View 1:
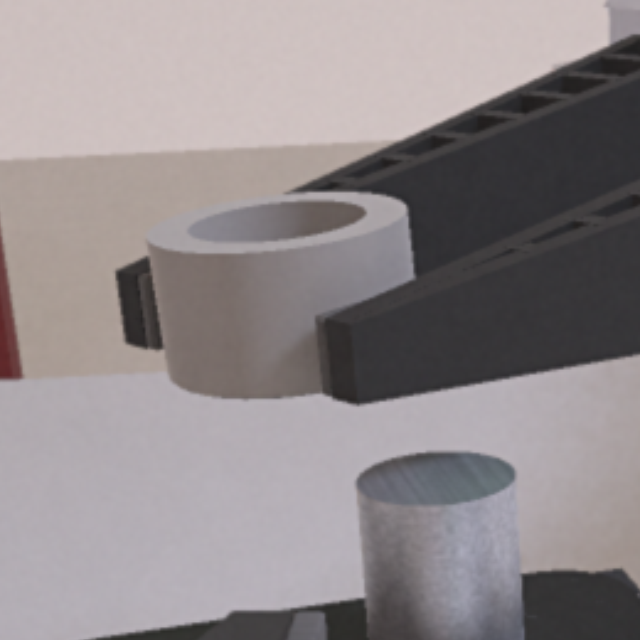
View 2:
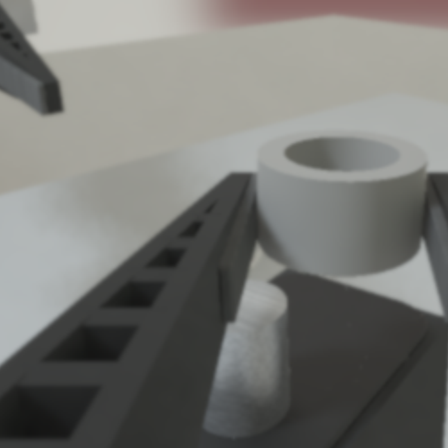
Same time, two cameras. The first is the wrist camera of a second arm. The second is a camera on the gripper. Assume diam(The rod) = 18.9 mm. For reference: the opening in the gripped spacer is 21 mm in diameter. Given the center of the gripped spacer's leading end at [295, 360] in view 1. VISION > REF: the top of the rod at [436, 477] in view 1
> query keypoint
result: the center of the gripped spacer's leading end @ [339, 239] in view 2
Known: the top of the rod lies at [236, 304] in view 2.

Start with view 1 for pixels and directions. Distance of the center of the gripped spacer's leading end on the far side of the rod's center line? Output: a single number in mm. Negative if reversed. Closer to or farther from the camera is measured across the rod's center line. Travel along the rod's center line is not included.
+12.3

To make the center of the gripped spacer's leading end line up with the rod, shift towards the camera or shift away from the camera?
towards

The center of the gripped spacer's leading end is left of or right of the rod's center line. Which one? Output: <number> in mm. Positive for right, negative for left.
-15.5

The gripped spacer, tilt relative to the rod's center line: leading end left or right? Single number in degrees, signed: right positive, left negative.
+2

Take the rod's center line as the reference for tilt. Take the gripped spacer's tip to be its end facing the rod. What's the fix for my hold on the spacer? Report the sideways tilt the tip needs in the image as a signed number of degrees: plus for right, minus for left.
-2°

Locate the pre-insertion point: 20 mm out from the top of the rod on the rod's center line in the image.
[425, 312]

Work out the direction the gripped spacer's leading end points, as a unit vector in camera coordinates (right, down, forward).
[0.08, 0.92, 0.39]

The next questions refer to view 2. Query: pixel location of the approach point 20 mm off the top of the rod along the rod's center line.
[230, 207]

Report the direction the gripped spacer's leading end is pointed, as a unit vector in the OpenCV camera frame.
[-0.03, 0.95, 0.31]

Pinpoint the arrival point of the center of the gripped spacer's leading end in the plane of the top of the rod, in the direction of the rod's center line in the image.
[339, 294]

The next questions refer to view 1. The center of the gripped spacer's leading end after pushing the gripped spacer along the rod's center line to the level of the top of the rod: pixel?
[304, 453]
